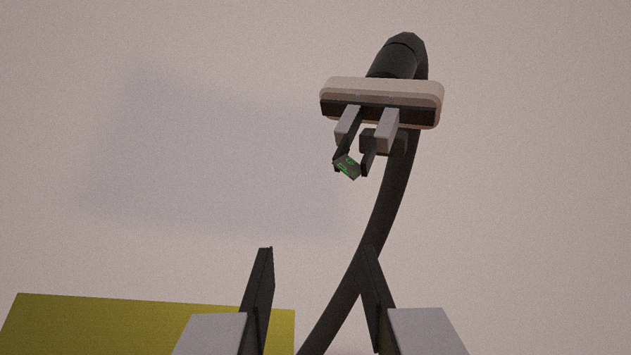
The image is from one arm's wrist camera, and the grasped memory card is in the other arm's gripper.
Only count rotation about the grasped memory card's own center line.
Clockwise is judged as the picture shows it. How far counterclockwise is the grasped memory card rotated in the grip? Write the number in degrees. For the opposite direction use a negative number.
-30

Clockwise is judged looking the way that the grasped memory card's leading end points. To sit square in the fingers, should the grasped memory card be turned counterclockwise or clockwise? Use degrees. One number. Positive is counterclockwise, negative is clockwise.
-30

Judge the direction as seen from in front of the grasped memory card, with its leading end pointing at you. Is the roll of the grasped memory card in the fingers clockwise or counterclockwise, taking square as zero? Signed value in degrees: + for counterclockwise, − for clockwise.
-30
